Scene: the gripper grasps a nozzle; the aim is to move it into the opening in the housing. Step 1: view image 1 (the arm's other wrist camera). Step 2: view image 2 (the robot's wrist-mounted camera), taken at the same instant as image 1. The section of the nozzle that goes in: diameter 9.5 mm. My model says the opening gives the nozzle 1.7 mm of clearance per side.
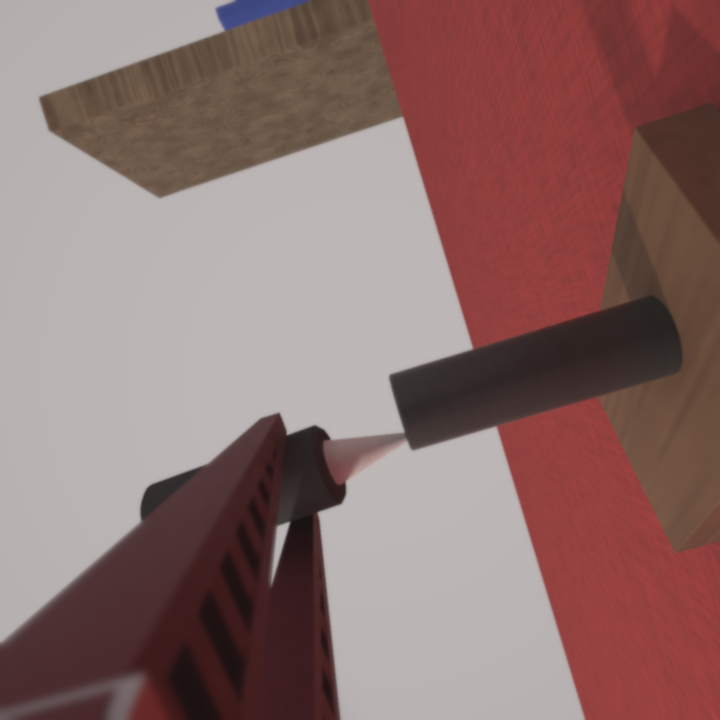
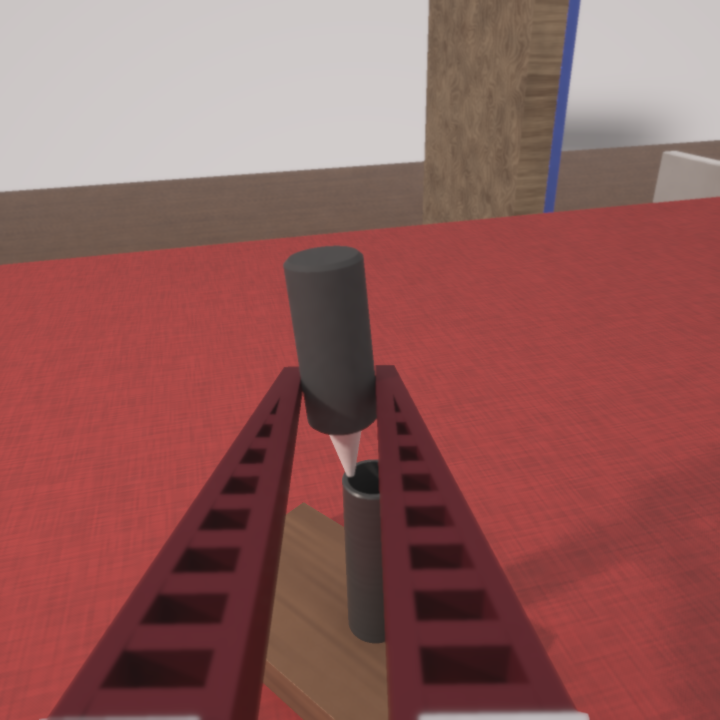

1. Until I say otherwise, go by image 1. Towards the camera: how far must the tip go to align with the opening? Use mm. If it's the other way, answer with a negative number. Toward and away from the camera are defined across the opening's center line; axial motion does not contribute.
3.1

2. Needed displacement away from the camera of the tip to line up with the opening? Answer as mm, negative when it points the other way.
-3.1

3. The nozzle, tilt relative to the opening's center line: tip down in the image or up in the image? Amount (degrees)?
Up, 3°

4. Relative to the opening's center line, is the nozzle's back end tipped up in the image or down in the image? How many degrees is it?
Down, 3°

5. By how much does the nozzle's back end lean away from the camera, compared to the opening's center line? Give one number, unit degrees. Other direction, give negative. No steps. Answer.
4

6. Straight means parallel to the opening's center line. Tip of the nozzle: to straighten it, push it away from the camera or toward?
Away
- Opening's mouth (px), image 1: [399, 412]
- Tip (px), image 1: [406, 436]
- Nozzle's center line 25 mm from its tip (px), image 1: [292, 476]
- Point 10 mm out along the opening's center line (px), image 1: [351, 427]
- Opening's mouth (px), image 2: [373, 477]
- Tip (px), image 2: [350, 474]
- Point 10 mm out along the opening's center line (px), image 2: [373, 444]
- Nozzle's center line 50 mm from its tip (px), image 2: [326, 281]
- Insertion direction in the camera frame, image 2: [0.02, 0.88, 0.48]
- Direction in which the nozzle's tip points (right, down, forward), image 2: [0.10, 0.89, 0.44]
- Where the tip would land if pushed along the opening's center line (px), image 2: [350, 475]
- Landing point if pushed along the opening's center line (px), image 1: [407, 436]
